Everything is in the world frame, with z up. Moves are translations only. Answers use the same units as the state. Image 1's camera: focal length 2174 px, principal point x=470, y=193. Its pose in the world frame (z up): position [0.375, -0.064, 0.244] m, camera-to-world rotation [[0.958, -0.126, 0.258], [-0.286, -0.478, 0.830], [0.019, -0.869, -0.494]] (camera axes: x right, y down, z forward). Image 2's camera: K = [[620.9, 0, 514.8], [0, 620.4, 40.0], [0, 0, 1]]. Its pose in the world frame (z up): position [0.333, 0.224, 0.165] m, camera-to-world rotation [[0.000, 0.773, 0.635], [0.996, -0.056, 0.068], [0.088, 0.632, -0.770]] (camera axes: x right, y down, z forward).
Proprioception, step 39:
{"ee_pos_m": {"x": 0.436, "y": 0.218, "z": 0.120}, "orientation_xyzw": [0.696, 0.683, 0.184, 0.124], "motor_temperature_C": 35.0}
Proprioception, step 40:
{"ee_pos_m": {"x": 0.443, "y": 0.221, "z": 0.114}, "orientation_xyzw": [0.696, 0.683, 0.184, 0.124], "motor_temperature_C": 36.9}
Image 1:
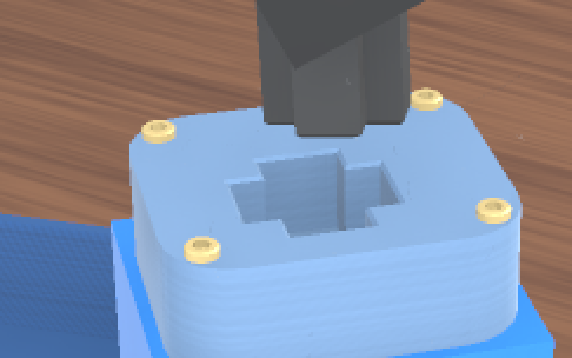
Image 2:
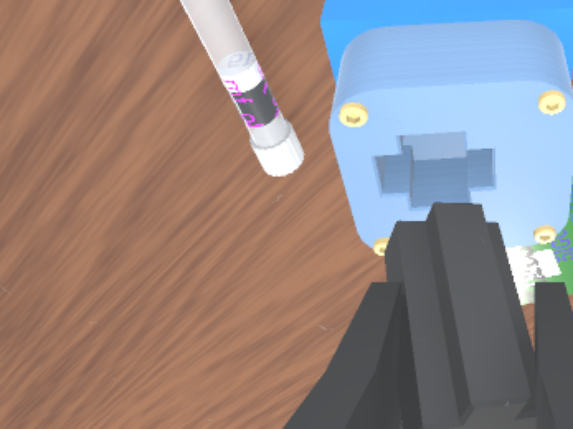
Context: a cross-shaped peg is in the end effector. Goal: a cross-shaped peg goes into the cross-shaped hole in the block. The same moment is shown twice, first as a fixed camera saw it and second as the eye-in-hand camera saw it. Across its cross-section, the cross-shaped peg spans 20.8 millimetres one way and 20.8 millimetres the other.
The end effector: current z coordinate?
0.114
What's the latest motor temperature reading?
36.9 C
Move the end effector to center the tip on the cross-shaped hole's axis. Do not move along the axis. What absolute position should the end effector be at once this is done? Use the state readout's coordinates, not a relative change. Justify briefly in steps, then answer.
Now at {"x": 0.443, "y": 0.221, "z": 0.114}
Move by {"x": -0.004, "y": -0.001, "z": 0.000}
x: 0.443 - 0.004 = 0.439
y: 0.221 - 0.001 = 0.220
z: 0.114 + 0.000 = 0.114
Answer: {"x": 0.439, "y": 0.220, "z": 0.114}
